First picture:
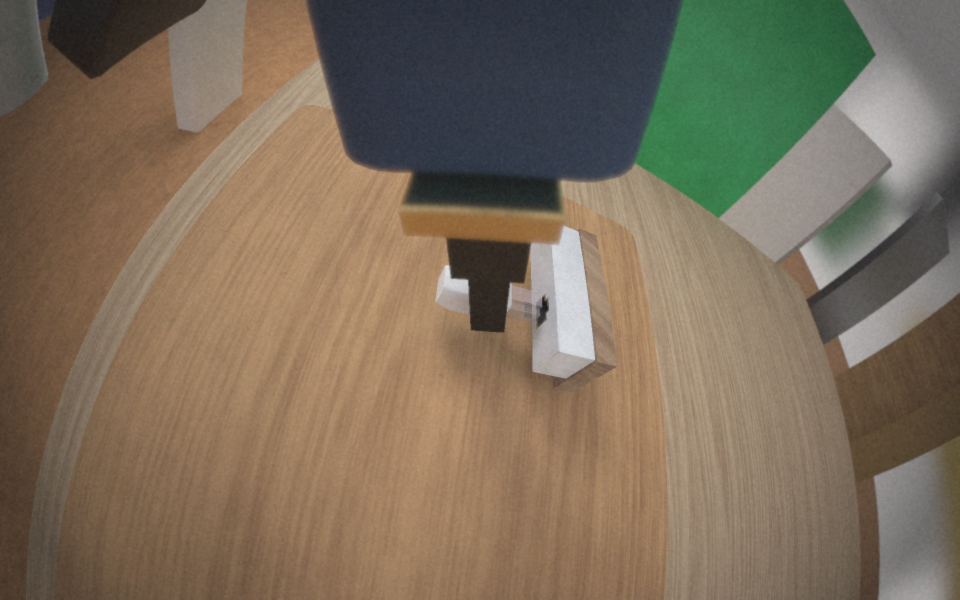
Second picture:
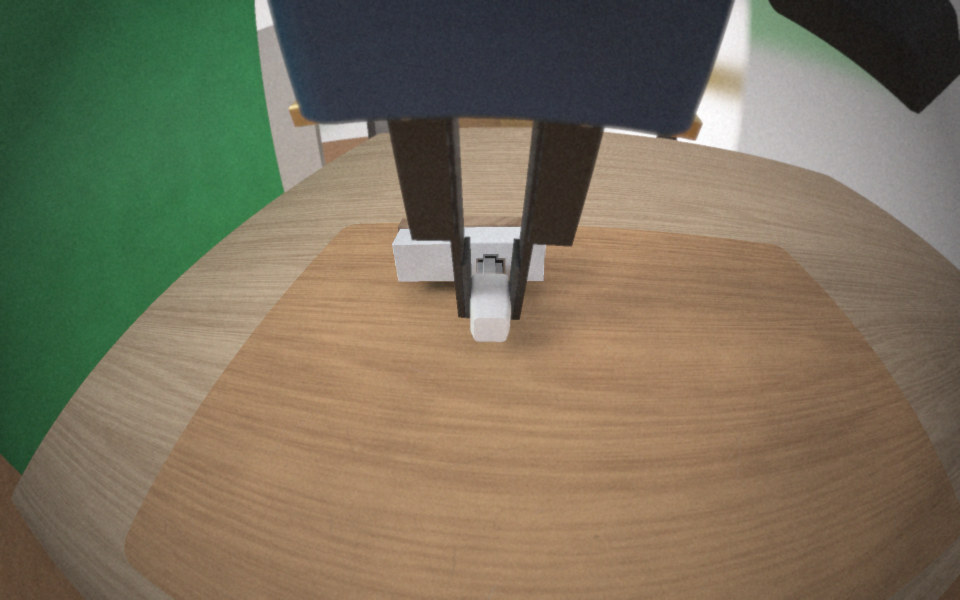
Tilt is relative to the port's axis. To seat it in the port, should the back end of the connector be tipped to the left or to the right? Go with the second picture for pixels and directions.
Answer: left
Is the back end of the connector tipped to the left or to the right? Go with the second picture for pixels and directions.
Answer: right
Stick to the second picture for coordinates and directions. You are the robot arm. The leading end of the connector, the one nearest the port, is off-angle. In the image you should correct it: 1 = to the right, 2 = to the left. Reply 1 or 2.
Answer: 1
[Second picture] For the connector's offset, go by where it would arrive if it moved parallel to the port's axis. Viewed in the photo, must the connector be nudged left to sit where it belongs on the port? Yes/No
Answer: No
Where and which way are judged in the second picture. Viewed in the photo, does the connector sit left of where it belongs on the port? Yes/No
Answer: Yes
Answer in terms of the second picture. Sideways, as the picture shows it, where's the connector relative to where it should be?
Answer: Too far left
